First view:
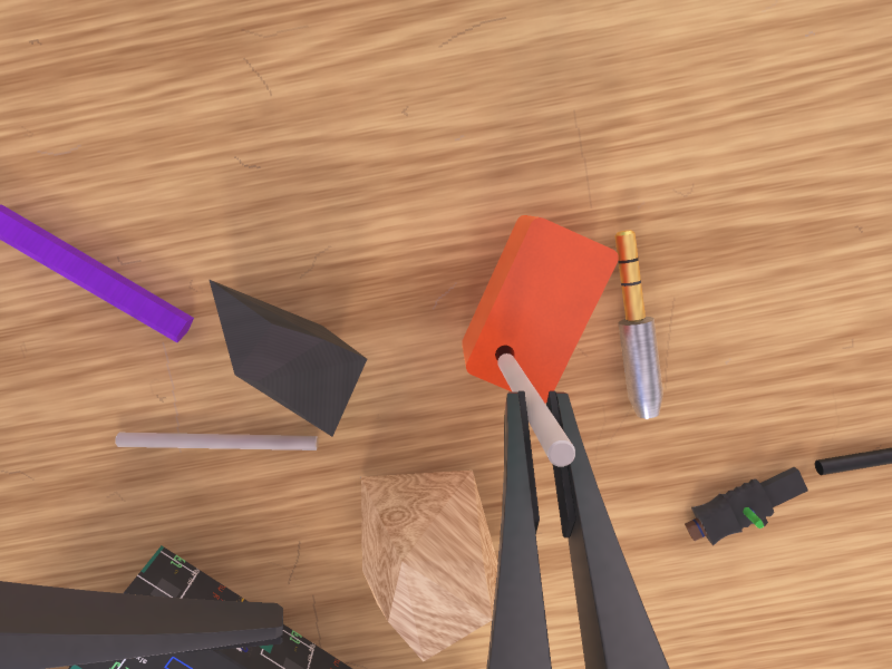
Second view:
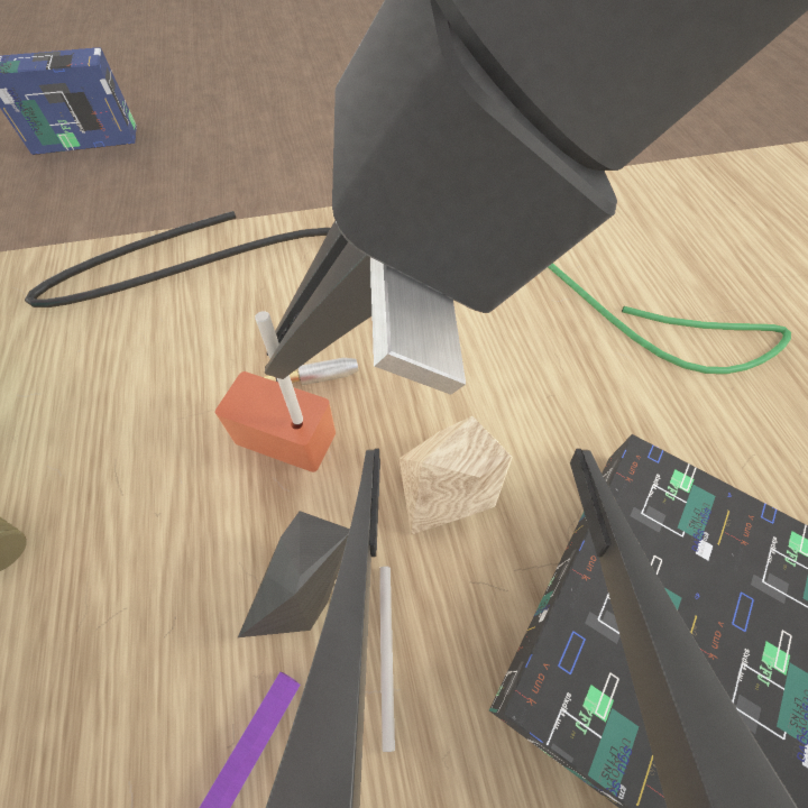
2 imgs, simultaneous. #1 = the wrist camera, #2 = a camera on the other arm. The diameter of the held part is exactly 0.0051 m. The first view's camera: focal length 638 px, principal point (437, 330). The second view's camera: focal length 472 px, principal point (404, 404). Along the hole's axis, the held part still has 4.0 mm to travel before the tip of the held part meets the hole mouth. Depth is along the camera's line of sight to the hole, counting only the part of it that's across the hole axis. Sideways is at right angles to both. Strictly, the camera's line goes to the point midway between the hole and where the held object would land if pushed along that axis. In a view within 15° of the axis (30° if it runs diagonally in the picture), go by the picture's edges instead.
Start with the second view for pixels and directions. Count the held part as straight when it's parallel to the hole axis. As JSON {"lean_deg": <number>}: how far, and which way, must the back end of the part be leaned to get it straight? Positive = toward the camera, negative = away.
{"lean_deg": 2}
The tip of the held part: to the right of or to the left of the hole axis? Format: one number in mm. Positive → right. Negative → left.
1.1
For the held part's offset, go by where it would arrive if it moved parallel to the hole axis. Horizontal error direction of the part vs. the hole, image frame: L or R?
R
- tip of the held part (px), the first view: (506, 361)
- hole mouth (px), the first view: (504, 354)
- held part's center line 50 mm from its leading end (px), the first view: (540, 418)
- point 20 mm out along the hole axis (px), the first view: (512, 372)
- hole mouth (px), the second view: (296, 424)
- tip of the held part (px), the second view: (297, 419)
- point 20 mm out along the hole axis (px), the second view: (289, 402)
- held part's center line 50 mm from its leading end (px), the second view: (274, 352)
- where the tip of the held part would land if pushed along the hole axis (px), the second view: (299, 423)
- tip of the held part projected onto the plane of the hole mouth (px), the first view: (504, 358)
